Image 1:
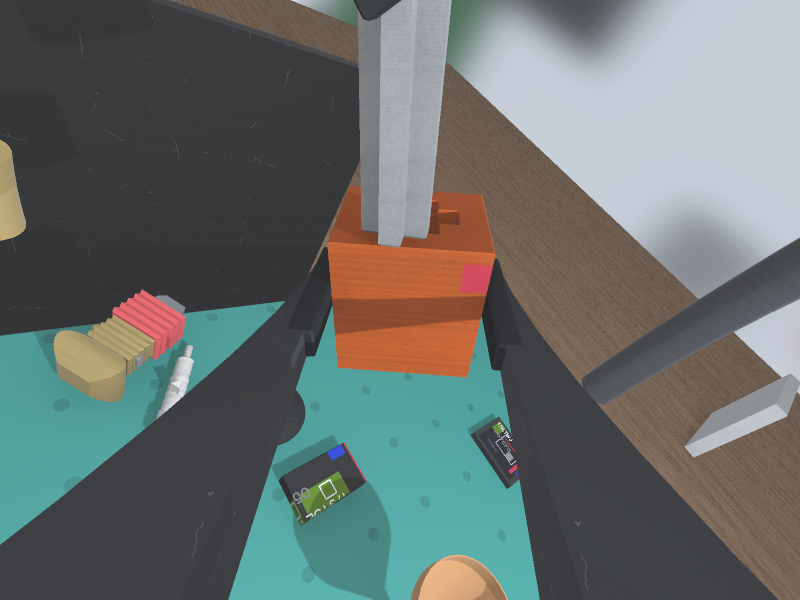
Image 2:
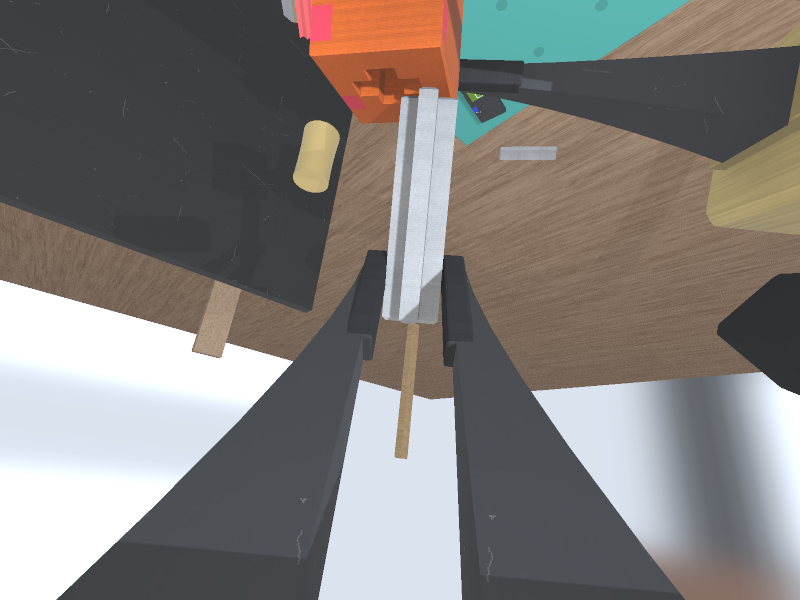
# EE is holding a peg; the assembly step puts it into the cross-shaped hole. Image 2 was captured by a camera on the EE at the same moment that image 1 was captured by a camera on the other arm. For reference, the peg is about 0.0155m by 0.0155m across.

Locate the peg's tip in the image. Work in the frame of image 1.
[395, 232]
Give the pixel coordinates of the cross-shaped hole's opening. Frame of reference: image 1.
[424, 215]
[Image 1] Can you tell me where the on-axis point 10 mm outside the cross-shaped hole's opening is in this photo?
[427, 178]
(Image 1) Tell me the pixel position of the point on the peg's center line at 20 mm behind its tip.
[399, 147]
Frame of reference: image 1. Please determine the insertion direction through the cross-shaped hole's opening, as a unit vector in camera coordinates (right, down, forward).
[-0.04, 0.77, 0.64]
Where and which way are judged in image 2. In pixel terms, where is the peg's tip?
[429, 99]
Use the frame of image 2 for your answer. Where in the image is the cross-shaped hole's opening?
[388, 87]
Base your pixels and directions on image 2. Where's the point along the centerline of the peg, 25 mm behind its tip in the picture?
[421, 189]
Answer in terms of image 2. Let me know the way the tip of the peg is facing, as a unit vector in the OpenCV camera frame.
[0.09, -1.00, -0.03]
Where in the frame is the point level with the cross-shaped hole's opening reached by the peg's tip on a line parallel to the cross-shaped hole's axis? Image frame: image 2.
[430, 98]
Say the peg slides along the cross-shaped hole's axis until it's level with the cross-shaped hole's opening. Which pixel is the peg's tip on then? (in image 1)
[395, 233]
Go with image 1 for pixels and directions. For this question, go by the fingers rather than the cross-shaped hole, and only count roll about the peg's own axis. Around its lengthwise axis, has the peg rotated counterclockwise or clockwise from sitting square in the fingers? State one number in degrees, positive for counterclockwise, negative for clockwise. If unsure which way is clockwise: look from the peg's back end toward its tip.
3.8
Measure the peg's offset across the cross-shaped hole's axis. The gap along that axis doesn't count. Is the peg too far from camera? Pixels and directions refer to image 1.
No
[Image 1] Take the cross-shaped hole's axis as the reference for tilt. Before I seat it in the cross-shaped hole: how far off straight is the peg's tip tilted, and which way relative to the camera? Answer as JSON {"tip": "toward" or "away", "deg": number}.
{"tip": "toward", "deg": 1.6}
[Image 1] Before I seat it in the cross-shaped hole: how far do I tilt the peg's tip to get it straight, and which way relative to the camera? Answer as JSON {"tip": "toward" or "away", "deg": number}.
{"tip": "away", "deg": 1.6}
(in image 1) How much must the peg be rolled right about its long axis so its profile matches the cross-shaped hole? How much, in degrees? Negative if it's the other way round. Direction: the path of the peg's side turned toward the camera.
7.1
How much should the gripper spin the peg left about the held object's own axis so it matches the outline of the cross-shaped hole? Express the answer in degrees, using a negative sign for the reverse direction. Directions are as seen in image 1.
-7.1
